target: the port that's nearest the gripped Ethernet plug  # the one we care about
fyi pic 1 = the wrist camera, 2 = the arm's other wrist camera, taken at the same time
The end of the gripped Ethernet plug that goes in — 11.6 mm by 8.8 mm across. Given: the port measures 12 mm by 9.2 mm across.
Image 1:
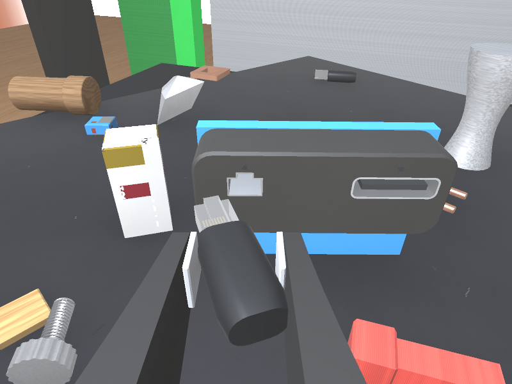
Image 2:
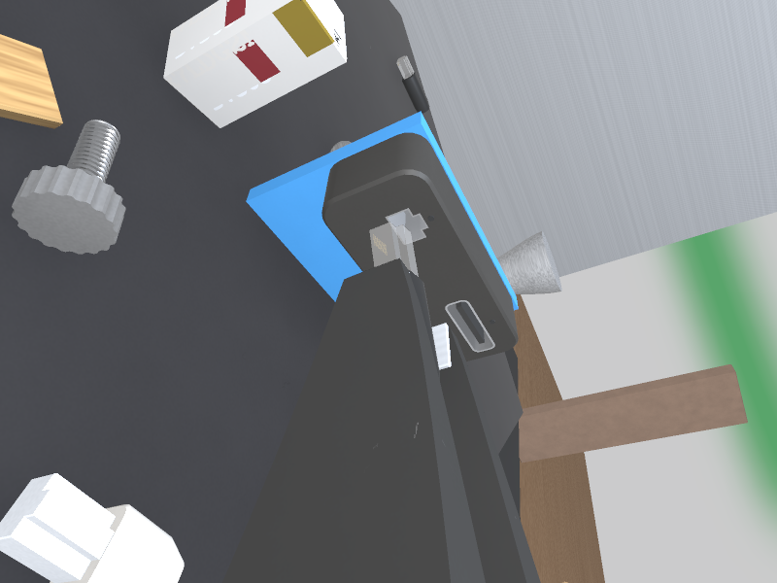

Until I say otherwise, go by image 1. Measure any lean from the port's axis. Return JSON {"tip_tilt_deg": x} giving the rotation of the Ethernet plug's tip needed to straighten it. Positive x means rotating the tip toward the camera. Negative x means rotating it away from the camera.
{"tip_tilt_deg": 3}
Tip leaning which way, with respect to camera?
Away from the camera.
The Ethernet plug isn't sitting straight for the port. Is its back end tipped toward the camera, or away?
Toward
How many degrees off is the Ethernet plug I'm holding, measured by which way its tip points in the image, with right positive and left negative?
-19°
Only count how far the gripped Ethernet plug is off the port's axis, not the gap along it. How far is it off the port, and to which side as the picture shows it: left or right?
11 mm to the left
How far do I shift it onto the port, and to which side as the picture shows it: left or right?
11 mm to the right
